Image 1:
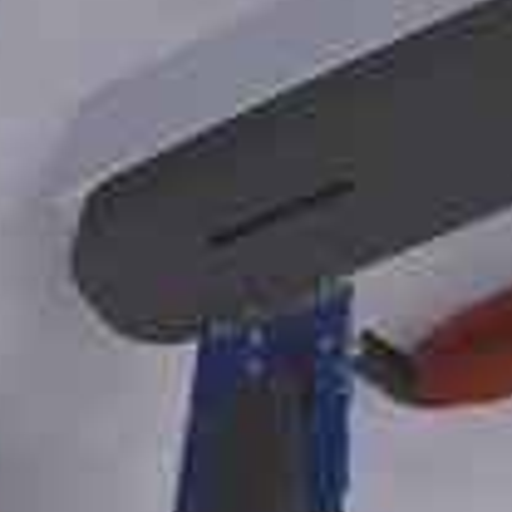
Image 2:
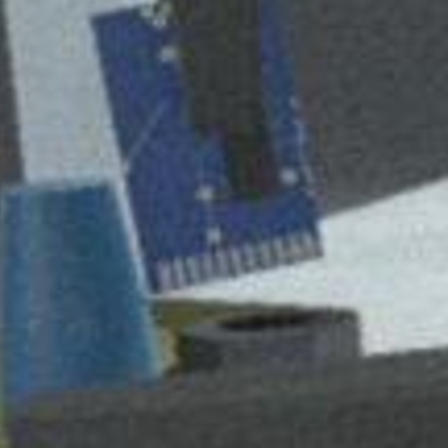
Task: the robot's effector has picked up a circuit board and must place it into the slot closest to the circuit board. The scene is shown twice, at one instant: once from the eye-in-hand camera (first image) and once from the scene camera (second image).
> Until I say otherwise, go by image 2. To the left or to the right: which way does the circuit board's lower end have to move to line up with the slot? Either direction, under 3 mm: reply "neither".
neither
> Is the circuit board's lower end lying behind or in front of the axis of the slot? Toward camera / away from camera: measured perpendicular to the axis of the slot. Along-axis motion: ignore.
In front
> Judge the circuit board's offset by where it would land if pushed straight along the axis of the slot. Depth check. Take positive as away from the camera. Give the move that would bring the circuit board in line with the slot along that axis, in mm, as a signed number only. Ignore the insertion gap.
+5.1
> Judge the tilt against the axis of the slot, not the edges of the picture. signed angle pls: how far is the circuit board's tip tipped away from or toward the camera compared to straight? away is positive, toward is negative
+4.8°
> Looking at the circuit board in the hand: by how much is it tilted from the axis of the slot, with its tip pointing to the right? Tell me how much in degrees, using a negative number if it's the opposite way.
5.8
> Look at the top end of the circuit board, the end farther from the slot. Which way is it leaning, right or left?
Left
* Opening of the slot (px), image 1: [276, 216]
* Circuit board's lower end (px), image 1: [275, 305]
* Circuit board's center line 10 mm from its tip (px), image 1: [270, 355]
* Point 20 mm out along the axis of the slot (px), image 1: [277, 296]
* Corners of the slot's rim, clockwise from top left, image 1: [203, 243], [346, 179], [351, 189], [209, 252]
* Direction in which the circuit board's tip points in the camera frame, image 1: [0.09, -0.74, 0.67]
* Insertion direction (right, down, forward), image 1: [0.02, -0.66, 0.75]
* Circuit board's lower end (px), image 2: [236, 275]
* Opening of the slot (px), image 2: [261, 378]
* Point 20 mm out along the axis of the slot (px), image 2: [248, 234]
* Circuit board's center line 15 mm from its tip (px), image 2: [215, 166]
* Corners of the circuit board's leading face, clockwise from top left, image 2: [147, 294], [322, 255], [324, 257], [149, 296]
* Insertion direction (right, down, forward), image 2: [0.07, 0.94, 0.33]
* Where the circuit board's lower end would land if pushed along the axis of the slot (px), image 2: [246, 386]
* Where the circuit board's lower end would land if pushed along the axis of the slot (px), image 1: [274, 245]
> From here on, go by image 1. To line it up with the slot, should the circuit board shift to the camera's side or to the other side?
the camera's side
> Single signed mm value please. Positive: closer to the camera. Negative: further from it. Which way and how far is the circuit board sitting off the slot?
-5.5
